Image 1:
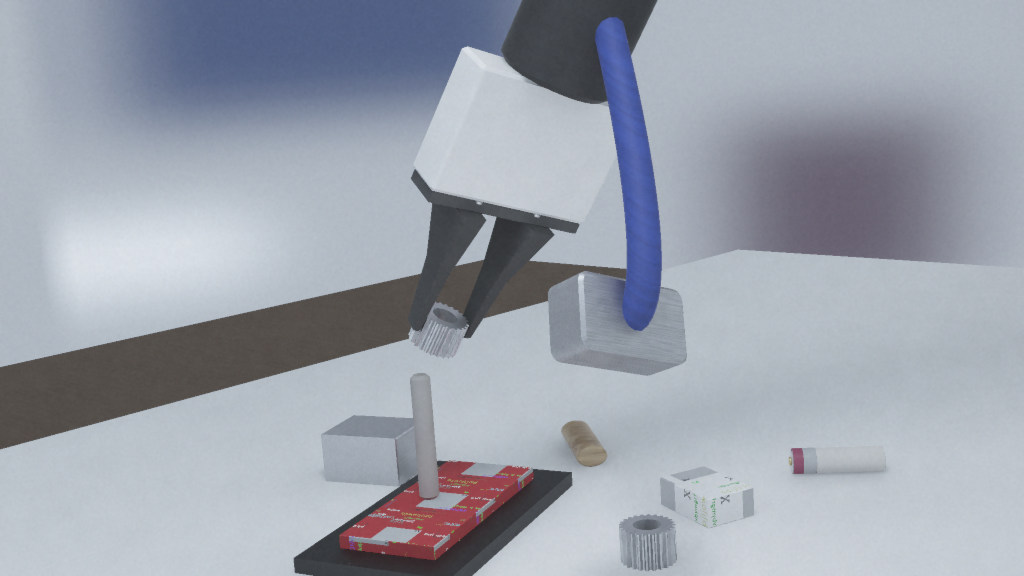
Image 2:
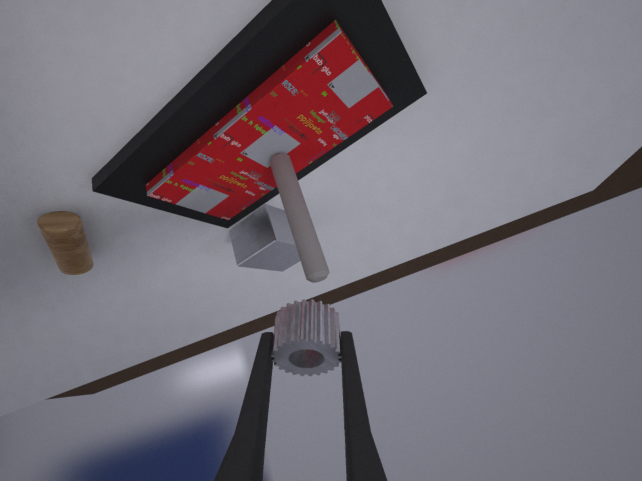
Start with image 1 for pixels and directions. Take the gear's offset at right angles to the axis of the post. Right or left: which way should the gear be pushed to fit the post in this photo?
It should be pushed to the left.

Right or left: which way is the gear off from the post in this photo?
It's off to the right.

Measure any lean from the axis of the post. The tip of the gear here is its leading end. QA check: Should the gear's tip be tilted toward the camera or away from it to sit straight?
The tip should be tilted 17° toward the camera.

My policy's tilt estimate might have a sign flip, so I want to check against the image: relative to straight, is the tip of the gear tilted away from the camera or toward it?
The tip is tilted away from the camera.

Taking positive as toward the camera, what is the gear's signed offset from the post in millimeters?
-6 mm

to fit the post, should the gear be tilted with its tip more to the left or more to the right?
right
